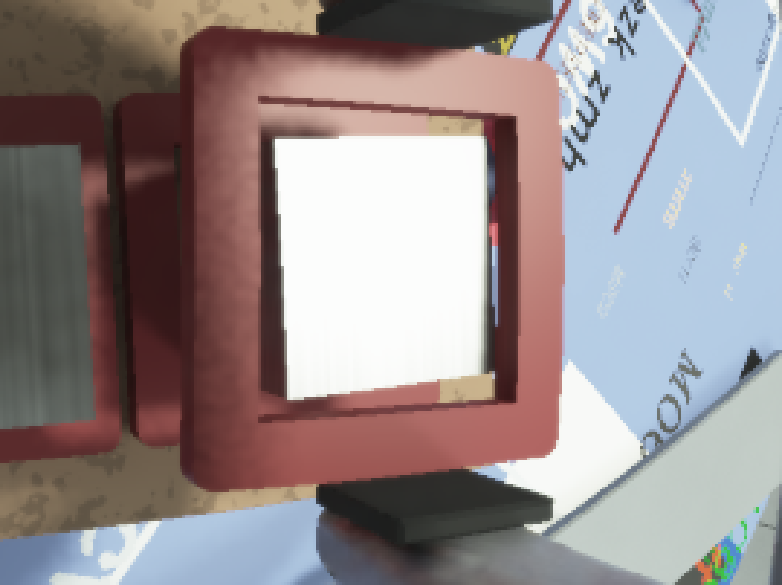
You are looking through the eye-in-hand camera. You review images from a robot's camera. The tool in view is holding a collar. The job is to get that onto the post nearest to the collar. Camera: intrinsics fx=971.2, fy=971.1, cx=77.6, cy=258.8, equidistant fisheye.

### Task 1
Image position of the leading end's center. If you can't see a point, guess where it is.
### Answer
[379, 259]

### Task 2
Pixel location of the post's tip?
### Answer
[394, 262]

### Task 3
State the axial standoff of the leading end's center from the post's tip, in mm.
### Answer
0.1 mm

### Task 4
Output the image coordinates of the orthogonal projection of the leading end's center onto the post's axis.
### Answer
[395, 262]

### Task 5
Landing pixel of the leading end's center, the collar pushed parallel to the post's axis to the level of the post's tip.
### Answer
[378, 259]

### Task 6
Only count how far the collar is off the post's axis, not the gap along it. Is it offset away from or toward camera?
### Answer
Toward

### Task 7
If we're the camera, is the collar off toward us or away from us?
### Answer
toward us

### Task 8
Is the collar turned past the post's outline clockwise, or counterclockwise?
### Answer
clockwise

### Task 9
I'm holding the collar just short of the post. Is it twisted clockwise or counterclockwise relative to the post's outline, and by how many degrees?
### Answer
Clockwise, 3 degrees.

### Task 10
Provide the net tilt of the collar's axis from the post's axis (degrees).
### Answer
0°
